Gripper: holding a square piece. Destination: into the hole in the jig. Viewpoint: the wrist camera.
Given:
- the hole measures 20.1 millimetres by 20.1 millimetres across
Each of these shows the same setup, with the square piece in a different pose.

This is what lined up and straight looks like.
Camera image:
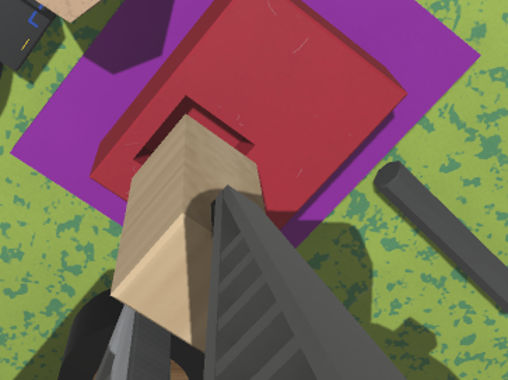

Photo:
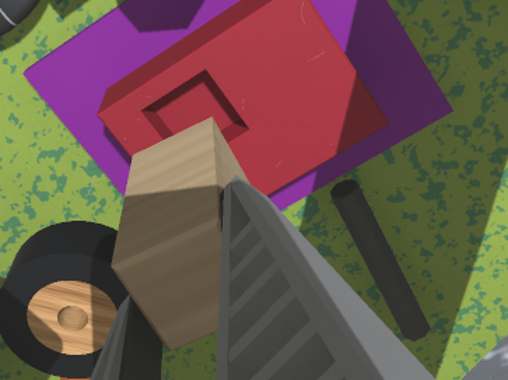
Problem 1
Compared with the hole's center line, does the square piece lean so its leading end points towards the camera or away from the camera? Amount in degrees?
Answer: away, 1°
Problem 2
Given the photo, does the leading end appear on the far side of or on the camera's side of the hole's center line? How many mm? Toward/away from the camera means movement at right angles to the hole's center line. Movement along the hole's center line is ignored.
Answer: 0 mm
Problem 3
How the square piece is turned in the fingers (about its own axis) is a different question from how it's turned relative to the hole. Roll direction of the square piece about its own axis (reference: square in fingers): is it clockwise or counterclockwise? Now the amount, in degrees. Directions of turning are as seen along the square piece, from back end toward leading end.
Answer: clockwise, 24°
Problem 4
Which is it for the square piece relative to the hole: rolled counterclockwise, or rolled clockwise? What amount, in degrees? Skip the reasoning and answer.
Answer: clockwise, 7°
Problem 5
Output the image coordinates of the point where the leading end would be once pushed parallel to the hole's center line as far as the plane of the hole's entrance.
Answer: (195, 119)
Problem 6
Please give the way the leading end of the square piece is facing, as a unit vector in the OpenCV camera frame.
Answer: [-0.01, -0.33, 0.94]
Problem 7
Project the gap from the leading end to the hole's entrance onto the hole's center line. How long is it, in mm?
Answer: 27 mm

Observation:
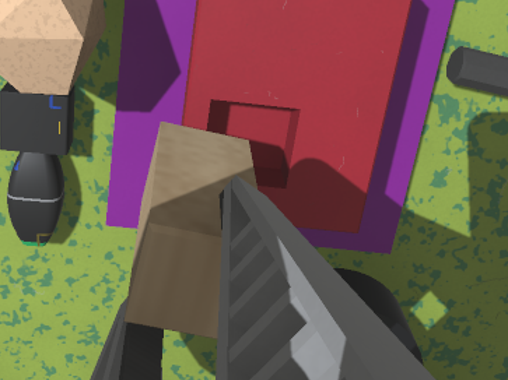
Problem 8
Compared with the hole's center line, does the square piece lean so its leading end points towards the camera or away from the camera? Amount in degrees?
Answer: 0°
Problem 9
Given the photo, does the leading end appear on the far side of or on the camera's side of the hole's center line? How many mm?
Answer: far side, 1 mm
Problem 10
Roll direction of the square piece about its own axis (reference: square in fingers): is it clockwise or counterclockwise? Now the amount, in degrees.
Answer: counterclockwise, 24°
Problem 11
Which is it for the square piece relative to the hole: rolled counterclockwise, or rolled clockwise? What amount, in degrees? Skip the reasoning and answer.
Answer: clockwise, 7°
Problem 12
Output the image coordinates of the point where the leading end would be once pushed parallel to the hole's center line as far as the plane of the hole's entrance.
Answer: (194, 155)
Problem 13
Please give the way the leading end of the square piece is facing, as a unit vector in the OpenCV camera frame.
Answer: [-0.01, -0.33, 0.94]
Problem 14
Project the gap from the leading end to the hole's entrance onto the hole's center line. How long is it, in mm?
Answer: 6 mm

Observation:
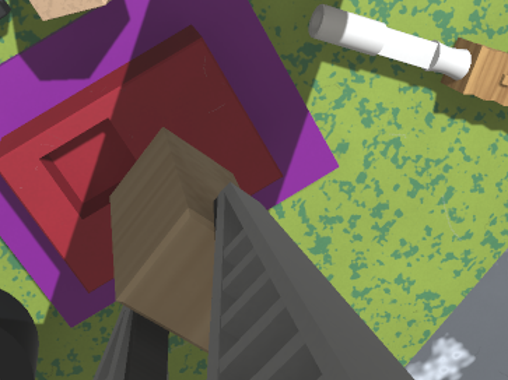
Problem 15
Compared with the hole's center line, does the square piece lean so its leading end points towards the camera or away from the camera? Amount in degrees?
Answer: 0°
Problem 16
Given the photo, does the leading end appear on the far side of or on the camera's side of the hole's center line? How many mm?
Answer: camera's side, 4 mm
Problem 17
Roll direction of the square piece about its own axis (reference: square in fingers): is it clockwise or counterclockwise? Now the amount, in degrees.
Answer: 0°
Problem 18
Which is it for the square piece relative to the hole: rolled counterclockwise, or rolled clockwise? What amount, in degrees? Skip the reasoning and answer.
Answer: counterclockwise, 23°
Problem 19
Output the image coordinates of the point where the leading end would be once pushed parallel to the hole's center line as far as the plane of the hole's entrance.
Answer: (160, 143)
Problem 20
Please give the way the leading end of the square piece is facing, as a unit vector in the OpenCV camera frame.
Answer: [-0.16, -0.24, 0.96]
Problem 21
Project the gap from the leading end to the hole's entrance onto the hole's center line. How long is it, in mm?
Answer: 26 mm

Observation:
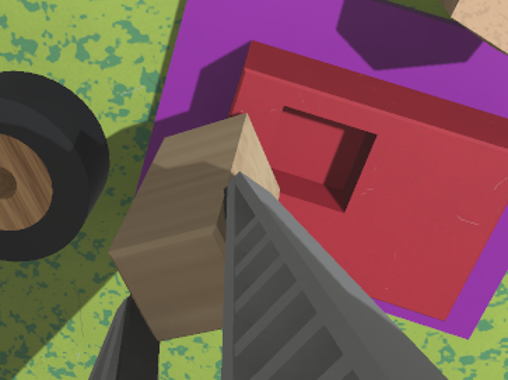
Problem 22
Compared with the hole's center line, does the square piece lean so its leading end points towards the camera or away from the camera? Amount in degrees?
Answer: towards, 2°
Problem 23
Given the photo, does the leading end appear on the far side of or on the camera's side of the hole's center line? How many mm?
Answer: far side, 3 mm
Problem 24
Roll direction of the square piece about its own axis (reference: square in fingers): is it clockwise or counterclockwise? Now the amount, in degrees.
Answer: clockwise, 30°
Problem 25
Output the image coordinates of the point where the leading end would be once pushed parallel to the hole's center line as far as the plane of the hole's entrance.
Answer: (223, 158)
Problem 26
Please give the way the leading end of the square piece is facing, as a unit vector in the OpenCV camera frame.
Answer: [0.18, -0.38, 0.91]
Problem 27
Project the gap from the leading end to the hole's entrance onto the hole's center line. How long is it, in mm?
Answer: 1 mm

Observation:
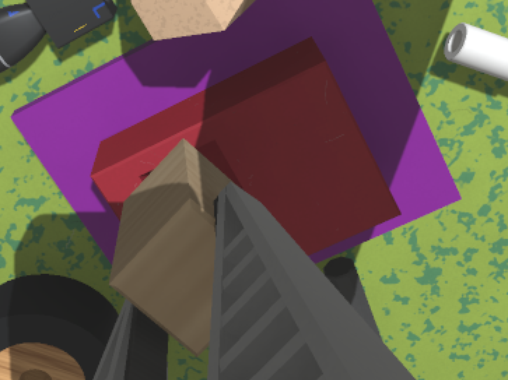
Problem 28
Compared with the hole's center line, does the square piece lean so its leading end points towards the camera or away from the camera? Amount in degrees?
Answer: away, 11°
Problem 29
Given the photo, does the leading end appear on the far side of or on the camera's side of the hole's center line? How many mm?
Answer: camera's side, 4 mm
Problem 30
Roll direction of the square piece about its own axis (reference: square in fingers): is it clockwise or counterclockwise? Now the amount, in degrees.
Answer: clockwise, 5°
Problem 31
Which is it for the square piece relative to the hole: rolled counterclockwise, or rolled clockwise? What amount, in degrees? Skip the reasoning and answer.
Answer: counterclockwise, 19°
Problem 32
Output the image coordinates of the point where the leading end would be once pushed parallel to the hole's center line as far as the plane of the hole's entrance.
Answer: (186, 174)
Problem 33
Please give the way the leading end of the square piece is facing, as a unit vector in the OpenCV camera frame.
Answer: [-0.05, -0.14, 0.99]
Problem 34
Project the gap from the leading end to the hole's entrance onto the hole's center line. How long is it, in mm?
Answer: 10 mm

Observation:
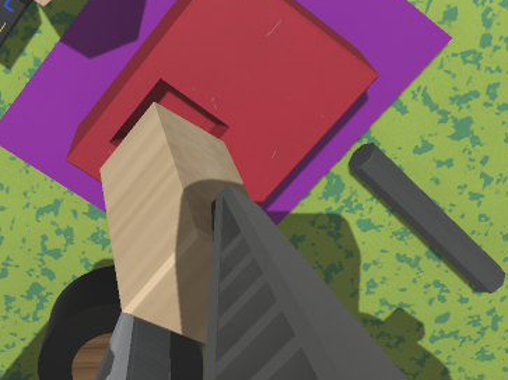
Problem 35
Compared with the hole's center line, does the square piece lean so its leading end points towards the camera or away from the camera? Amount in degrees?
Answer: towards, 7°
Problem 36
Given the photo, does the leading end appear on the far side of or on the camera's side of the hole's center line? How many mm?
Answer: camera's side, 1 mm
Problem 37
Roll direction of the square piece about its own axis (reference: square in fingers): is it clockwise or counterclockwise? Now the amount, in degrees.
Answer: 0°
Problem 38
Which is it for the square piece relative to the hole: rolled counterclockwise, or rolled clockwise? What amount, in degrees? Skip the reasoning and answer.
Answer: 0°
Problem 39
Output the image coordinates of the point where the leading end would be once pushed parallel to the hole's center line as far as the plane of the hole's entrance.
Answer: (163, 129)
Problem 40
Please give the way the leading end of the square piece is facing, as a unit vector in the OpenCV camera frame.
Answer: [-0.22, -0.45, 0.87]
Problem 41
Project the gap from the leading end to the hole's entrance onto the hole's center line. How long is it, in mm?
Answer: 12 mm

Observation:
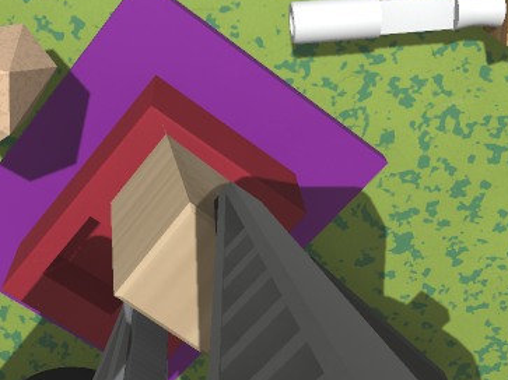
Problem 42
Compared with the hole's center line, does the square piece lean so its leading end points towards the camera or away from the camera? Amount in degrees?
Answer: away, 11°
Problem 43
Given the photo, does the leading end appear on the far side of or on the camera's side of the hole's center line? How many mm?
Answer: camera's side, 25 mm
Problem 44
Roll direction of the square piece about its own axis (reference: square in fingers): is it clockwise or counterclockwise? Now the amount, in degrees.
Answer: clockwise, 2°
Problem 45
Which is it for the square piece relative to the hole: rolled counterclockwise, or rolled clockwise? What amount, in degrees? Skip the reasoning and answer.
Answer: clockwise, 2°
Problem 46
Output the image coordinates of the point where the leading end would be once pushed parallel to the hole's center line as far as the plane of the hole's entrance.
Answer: (173, 182)
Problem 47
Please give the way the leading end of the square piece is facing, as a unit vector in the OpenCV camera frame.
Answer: [-0.15, -0.18, 0.97]
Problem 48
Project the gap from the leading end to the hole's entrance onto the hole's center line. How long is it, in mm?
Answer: 4 mm
